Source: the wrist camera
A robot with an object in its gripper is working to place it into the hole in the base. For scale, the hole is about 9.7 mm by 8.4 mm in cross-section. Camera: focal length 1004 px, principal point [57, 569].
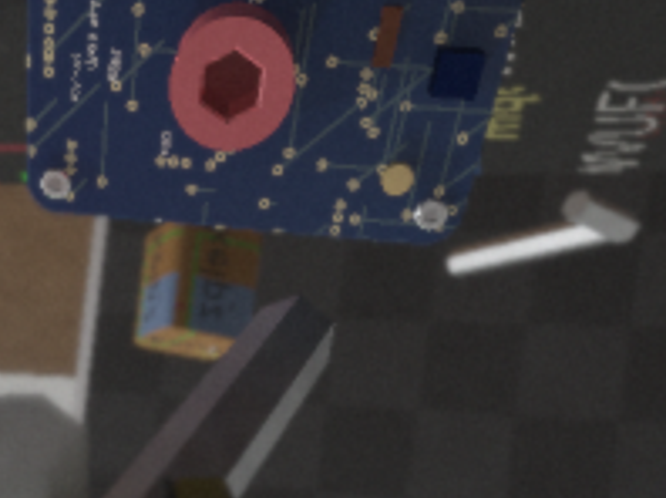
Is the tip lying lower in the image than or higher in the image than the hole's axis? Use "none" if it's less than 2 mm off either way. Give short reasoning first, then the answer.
Tip at [296, 332], hole at [231, 86]
Gap along the axis ≈ 58.2 mm
Pushed straight in, it lands at [286, 173]
Its miss has a component of 85.5 px toward the bottom of the picture
Scale that way ≈ 6.99 px/mm
Offset = 85.5 / 6.99 = 12.2 mm
Answer: Lower
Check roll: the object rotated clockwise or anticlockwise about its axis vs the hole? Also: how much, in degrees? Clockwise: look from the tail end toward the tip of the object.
Anticlockwise, 2 degrees
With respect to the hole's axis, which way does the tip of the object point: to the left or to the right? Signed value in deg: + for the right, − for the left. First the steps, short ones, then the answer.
Tip at [296, 332]
30 mm back along its center line: [195, 469]
If it were straight, that would be at [305, 479]
The difference has a component of 109.0 px to the left
At about 11.46 px/mm, that's 109.0 / 11.46 = 9.5 mm
Its tail end leans asin(9.5 / 30) = 18° that way, so its tip points to the right
Answer: 18
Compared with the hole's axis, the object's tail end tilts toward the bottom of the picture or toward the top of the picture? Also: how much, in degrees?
Down, 2 degrees
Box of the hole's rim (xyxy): [201, 52, 261, 118]
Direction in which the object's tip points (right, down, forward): [0.46, -0.57, 0.68]
